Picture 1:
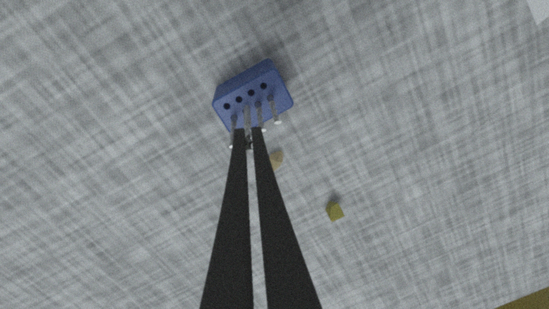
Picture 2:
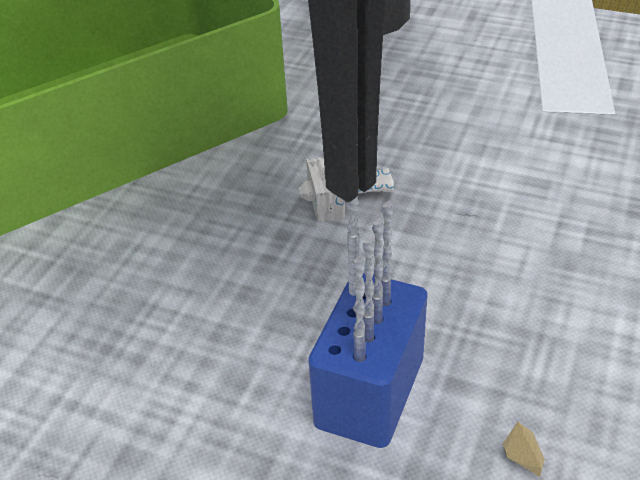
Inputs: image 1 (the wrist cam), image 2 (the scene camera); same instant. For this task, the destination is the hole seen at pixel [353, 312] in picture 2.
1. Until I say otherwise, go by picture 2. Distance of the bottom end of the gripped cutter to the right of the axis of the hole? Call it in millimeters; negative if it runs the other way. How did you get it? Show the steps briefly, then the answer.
Leading end at [354, 292], hole at [353, 312]
Gap along the axis ≈ 15.9 mm
Pushed straight in, it lands at [355, 324]
Its miss has a component of 2.0 px to the right
Scale that way ≈ 2.88 px/mm
Offset = 2.0 / 2.88 = 0.7 mm
So: 0.7

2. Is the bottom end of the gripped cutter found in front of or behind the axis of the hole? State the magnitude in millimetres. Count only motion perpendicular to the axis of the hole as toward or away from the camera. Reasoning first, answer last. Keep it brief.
Picture 2: leading end at [354, 292], hole at [353, 312]
Picture 1: leading end at [247, 107], hole at [251, 92]
Let g be the gap along the axis, d the offset away from picture 2's camera, and s the offset to the right in picture 2
s ≈ 0.7 mm
In picture 2 it looks 6.6 mm out along the axis: 0.68 g + 0.74 d = 6.6
In picture 1 it looks 8.3 mm out along the axis: 0.26 g - 0.66 d + 0.7 s = 8.3
Solving: g = 15.8 mm, d = -5.6 mm
So: 5.6 mm in front

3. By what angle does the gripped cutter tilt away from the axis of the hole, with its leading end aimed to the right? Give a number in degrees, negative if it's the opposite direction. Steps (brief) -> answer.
Leading end at [354, 292]
30 mm back along its center line: [353, 224]
If it were straight, that would be at [353, 224]
The difference has a component of 0.3 px to the left
At about 3.24 px/mm, that's 0.3 / 3.24 = 0.1 mm
Its tail end leans asin(0.1 / 30) = 0° that way
So: 0

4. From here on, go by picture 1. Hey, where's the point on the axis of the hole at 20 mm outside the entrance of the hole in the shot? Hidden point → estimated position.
[252, 102]

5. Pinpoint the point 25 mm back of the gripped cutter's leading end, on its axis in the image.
[247, 122]

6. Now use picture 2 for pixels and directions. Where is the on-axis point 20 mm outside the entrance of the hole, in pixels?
[352, 271]

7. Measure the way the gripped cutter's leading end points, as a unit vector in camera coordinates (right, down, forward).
[0.04, 0.73, 0.68]

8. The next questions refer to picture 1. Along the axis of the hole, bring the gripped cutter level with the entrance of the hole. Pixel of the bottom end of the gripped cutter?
[246, 100]
